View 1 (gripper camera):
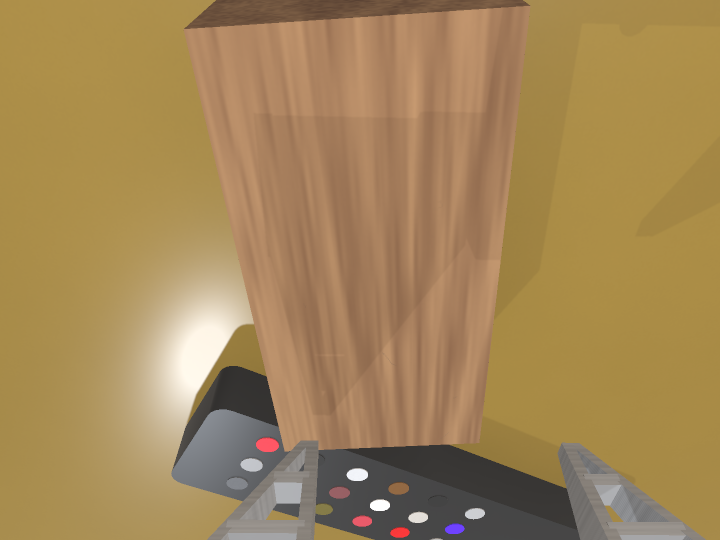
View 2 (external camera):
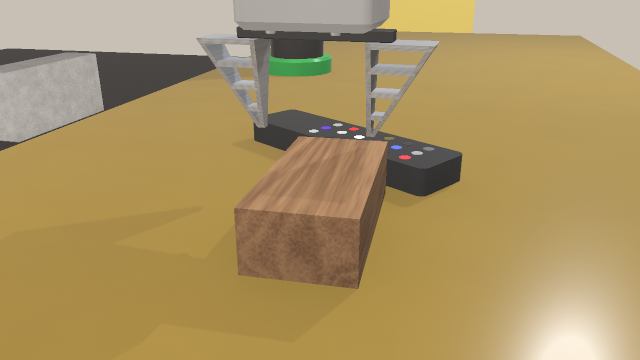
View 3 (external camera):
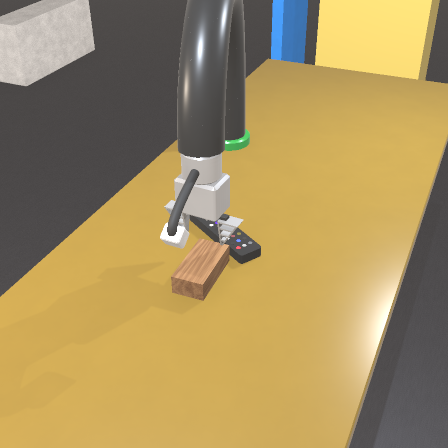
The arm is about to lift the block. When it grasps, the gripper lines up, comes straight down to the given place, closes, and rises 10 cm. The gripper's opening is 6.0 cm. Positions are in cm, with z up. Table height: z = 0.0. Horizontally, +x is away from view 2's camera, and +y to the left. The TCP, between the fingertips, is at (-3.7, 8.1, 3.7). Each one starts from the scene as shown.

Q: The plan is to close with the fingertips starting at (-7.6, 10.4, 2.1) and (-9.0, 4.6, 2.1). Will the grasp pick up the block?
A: Yes.

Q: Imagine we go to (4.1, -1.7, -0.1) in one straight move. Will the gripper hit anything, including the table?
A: Yes

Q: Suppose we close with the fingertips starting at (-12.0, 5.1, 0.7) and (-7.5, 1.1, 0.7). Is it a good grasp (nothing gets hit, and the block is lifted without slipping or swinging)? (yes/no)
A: no

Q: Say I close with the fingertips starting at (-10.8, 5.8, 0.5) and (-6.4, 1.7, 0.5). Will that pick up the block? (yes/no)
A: no

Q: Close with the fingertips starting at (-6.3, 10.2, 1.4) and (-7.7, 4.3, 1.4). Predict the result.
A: It's held firmly, and lifts cleanly.

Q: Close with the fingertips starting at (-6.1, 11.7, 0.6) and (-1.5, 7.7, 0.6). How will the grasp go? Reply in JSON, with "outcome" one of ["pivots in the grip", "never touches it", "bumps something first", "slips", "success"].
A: {"outcome": "slips"}

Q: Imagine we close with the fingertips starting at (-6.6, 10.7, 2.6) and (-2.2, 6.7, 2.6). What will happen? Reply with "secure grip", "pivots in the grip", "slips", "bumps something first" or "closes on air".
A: slips

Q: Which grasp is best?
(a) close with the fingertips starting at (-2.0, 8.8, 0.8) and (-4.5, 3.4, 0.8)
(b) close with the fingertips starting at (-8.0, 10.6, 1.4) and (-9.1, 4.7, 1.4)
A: (b)

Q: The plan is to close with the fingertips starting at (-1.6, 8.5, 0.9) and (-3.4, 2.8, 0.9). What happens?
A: A finger hits the remote on the way in.

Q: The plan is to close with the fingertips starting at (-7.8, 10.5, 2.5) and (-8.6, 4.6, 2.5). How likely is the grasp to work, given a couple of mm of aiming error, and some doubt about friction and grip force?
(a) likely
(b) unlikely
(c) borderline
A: a
